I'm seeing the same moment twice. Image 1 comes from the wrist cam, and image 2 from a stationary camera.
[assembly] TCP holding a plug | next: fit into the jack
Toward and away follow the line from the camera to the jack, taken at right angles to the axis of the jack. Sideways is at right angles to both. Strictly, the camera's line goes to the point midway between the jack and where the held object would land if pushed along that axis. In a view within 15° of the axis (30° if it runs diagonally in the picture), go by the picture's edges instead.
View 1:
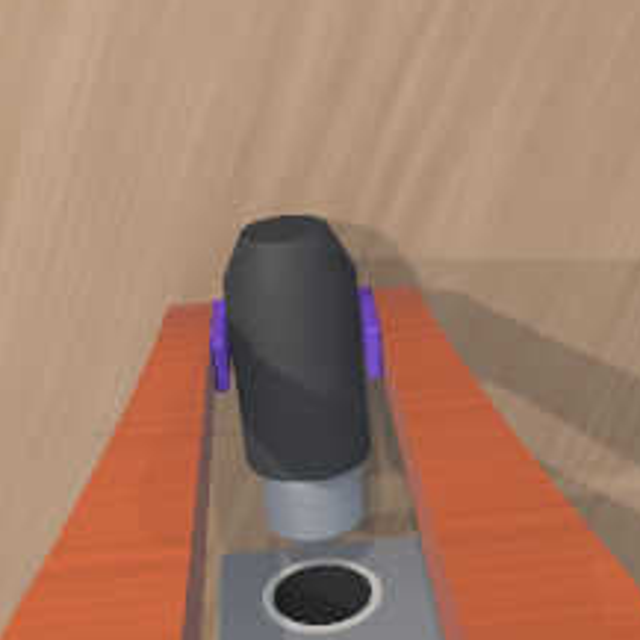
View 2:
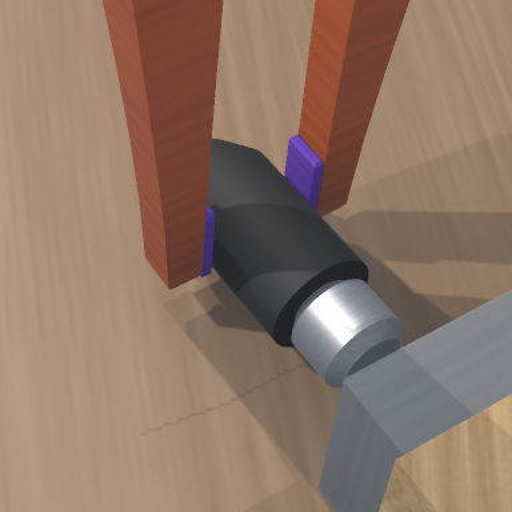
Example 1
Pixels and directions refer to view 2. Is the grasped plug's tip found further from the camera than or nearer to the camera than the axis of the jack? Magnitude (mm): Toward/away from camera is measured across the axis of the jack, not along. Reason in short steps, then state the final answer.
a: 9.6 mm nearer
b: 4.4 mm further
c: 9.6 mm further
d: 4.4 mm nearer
View 2: tip at (373, 363), jack at (414, 391)
View 1: tip at (317, 526), jack at (322, 594)
Let g be the gap along the axis, d the offset away from view 2's camera, and s the offset to the right in view 2
s ≈ -2.1 mm
In view 2 it looks 7.7 mm out along the axis: 0.94 g - 0.34 d = 7.7
In view 1 it looks 10.7 mm out along the axis: 0.8 g + 0.53 d - 0.27 s = 10.7
Solving: g = 9.8 mm, d = 4.4 mm
=> b
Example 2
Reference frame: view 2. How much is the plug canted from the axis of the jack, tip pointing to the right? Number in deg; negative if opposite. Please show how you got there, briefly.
Tip at (373, 363)
30 mm back along its center line: (265, 241)
If it were straight, that would be at (269, 238)
The difference has a component of 5.2 px to the left
At about 5.82 px/mm, that's 5.2 / 5.82 = 0.9 mm
Its back end leans asin(0.9 / 30) = 2° that way, so its tip points to the right
=> 2
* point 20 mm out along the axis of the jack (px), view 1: (313, 487)
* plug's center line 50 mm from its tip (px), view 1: (284, 232)
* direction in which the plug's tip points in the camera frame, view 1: [0.09, 0.92, 0.38]
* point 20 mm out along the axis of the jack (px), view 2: (339, 302)
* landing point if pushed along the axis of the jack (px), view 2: (409, 407)
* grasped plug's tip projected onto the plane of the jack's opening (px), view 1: (321, 576)
